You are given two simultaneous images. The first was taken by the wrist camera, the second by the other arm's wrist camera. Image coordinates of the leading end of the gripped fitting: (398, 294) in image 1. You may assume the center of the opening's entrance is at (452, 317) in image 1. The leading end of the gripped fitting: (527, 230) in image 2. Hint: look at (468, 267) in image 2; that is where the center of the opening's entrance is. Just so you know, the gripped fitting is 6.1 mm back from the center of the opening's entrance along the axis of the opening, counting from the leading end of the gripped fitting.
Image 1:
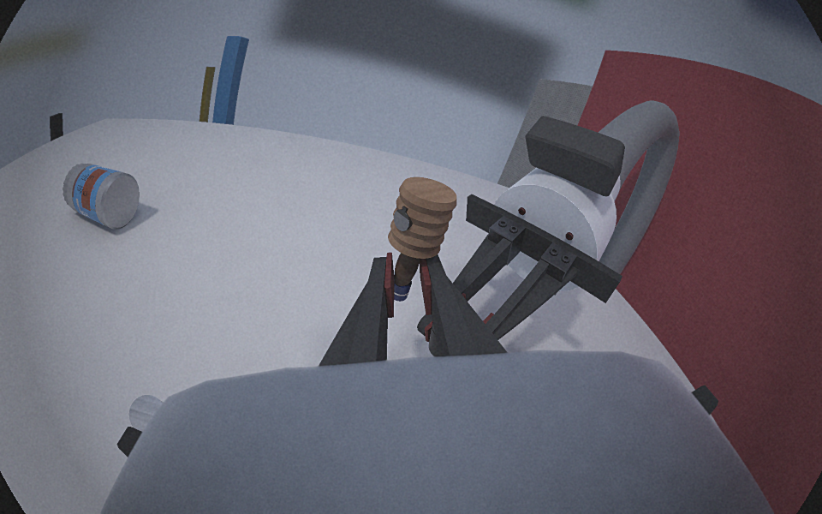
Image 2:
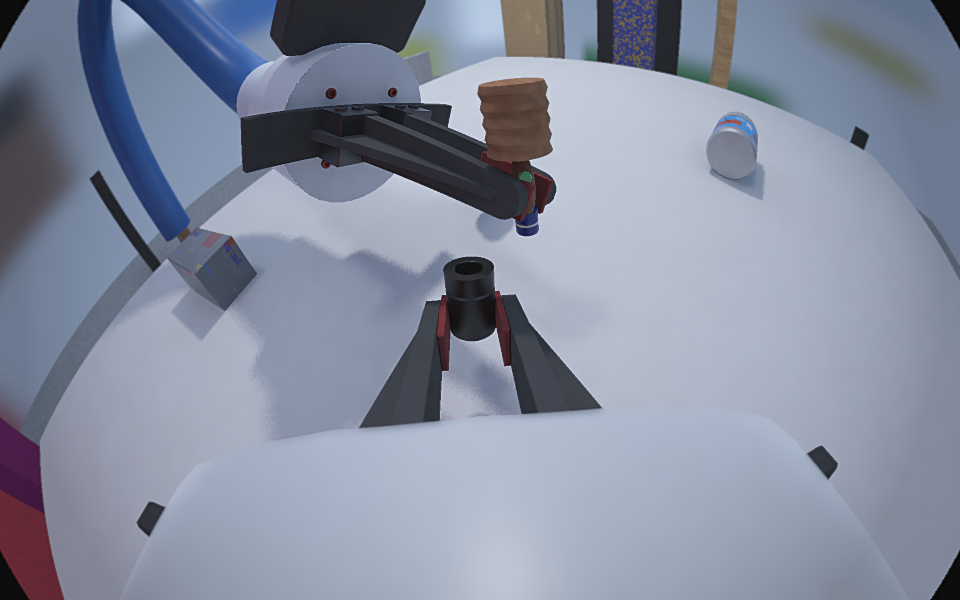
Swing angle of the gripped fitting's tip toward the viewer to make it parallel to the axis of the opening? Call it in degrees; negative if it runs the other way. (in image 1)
-3

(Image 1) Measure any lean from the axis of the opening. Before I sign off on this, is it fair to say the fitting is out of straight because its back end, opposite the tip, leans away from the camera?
Yes

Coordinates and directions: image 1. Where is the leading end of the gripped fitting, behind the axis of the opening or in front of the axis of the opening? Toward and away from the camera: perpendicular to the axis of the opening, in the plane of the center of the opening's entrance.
Behind

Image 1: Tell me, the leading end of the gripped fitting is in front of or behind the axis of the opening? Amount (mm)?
Behind, 3.5 mm
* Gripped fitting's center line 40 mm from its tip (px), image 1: (422, 213)
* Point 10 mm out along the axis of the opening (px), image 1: (455, 301)
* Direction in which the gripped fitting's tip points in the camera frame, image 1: [-0.23, 0.77, 0.60]
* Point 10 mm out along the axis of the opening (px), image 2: (466, 237)
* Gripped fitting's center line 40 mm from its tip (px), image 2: (515, 113)
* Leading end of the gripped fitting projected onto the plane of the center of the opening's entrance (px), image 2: (527, 246)
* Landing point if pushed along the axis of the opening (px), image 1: (398, 304)
